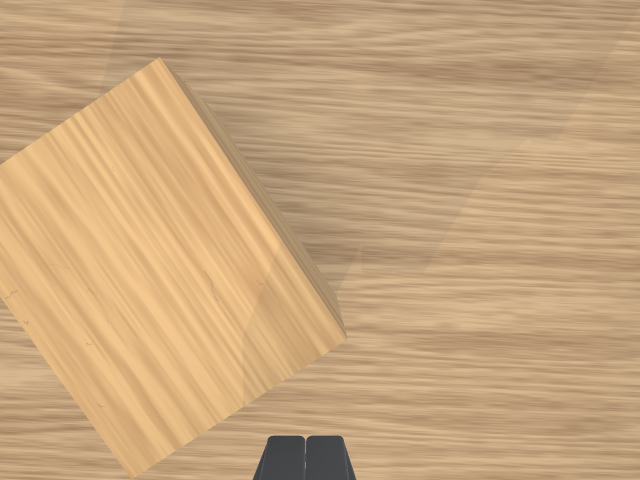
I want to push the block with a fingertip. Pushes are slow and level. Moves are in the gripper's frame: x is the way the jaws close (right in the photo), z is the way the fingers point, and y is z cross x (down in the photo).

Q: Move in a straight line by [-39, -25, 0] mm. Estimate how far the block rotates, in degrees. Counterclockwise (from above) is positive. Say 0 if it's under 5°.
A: -30

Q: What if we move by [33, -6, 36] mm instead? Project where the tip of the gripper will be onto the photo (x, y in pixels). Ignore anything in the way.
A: [409, 395]

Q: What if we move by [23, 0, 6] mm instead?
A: [395, 464]
